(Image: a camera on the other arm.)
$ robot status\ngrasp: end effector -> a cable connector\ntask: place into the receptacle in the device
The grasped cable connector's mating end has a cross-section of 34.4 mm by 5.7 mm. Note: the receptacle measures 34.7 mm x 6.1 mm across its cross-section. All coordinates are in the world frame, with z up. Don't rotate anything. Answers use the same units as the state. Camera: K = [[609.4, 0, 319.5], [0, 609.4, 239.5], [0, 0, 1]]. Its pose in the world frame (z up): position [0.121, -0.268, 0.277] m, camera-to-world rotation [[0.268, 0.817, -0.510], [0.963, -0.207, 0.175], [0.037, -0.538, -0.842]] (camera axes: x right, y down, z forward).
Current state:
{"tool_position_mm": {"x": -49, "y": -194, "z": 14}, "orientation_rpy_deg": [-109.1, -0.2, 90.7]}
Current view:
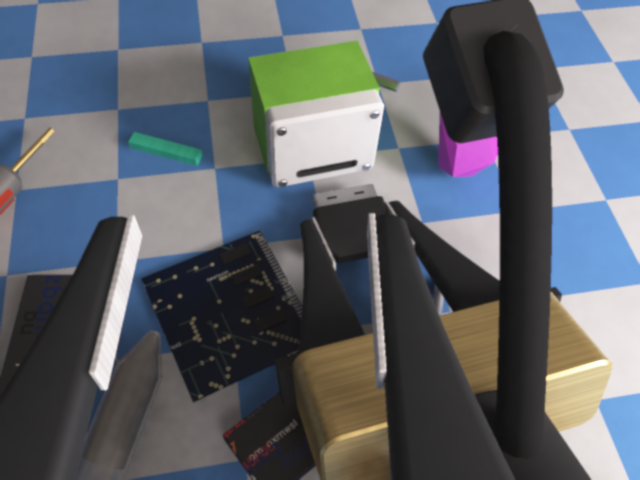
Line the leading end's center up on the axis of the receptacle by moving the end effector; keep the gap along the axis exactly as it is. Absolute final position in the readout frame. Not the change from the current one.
{"x": -49, "y": -198, "z": 15}
